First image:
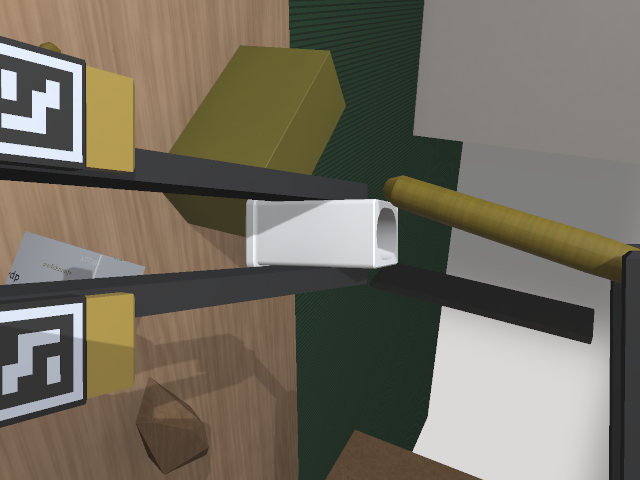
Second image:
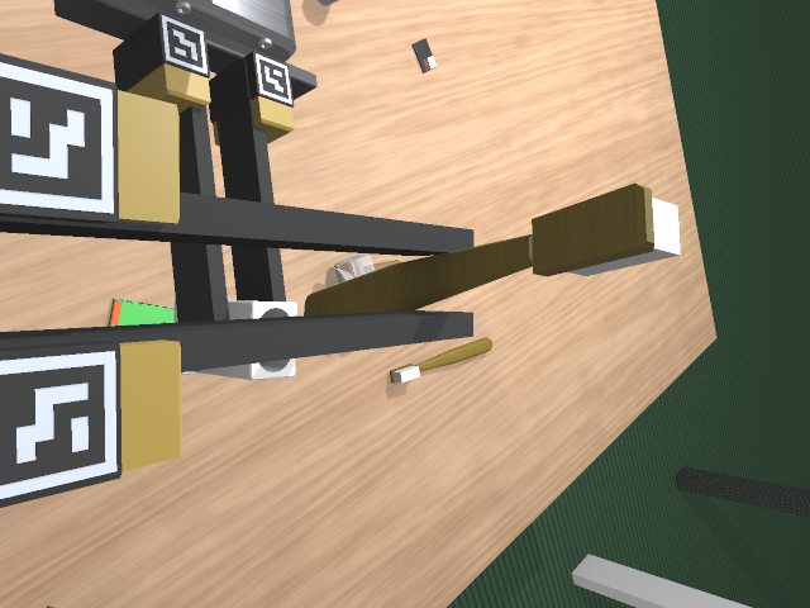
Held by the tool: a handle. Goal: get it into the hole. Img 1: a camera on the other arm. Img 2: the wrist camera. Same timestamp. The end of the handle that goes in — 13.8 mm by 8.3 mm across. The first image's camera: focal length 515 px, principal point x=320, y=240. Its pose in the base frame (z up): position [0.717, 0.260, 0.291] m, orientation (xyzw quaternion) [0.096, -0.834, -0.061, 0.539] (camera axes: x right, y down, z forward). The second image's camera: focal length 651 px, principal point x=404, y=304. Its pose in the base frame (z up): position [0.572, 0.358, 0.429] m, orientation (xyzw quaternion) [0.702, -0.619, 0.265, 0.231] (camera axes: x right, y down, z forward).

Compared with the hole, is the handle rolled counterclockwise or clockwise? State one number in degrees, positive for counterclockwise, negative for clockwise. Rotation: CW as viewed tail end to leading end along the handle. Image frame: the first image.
-7
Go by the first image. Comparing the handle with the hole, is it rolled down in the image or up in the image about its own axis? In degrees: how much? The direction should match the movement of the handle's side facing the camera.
up, 7 degrees
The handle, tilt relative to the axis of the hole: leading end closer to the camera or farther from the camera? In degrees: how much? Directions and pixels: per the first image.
farther, 10 degrees
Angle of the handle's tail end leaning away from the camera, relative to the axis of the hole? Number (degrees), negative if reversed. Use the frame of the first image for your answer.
-10
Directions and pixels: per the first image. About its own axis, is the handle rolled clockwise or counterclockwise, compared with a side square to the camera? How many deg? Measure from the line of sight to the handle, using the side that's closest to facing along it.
clockwise, 5 degrees
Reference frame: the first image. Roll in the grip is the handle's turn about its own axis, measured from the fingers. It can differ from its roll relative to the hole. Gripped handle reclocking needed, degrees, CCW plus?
+8°
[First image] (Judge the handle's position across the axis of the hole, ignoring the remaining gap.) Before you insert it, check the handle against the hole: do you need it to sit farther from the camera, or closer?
Farther
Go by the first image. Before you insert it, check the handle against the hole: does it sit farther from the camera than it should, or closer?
Closer
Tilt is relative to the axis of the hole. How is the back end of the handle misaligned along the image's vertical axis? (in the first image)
Tilted down
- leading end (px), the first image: x=390, y=188
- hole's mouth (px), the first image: x=387, y=233
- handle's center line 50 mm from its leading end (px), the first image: x=585, y=251
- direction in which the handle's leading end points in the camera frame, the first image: [-0.79, -0.33, 0.51]
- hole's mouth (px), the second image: x=275, y=340
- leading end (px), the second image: x=310, y=315
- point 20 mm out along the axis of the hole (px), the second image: x=320, y=343
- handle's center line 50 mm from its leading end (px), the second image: x=392, y=291
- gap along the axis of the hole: 3.1 mm
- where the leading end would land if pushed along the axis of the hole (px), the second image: x=304, y=314
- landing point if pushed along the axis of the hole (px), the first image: x=379, y=189
